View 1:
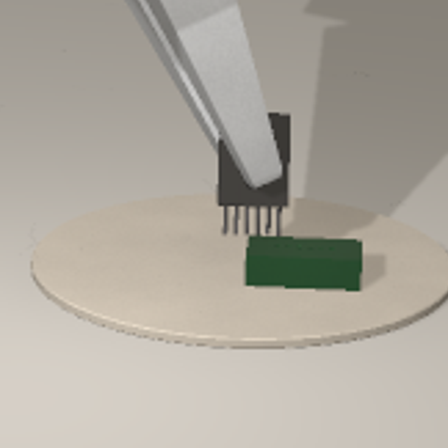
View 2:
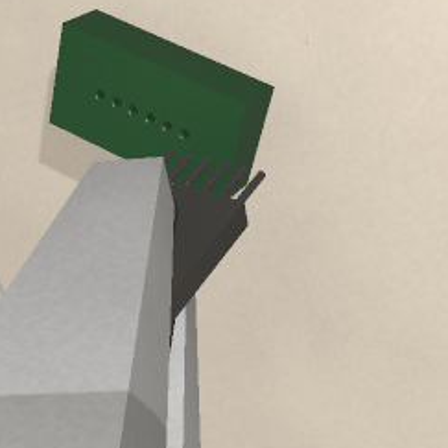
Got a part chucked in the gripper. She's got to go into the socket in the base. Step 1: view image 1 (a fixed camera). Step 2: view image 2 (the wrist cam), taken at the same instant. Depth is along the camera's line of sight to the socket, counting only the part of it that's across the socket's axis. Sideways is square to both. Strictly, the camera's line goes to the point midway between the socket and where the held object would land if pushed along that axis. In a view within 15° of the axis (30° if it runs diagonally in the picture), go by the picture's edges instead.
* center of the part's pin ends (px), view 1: (251, 235)
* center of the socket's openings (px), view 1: (304, 247)
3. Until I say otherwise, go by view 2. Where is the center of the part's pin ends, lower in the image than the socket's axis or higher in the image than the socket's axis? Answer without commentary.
lower
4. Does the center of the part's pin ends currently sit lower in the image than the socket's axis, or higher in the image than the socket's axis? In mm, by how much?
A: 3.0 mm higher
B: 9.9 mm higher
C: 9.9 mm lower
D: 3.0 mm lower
C
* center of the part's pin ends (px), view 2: (215, 163)
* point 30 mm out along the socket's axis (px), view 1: (309, 124)
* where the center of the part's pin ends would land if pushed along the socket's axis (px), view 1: (251, 244)
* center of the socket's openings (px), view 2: (141, 114)
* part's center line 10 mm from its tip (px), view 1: (253, 192)
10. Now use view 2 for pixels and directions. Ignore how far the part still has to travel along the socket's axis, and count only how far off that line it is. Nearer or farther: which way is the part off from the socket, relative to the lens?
Nearer
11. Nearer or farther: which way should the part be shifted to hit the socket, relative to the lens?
Farther
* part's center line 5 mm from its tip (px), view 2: (194, 188)
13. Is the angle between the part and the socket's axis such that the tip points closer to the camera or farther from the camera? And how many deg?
closer, 14 degrees
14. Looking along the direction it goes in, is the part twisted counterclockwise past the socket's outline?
Yes.
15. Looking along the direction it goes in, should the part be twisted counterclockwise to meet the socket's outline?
No.
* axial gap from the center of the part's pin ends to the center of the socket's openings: 2.4 mm
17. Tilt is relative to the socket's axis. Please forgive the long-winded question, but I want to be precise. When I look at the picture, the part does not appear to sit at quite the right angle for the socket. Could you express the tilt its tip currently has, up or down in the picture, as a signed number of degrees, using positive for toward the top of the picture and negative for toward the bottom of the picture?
+12°
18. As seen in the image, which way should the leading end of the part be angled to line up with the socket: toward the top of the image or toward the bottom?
bottom
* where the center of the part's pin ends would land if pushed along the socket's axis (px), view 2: (225, 156)
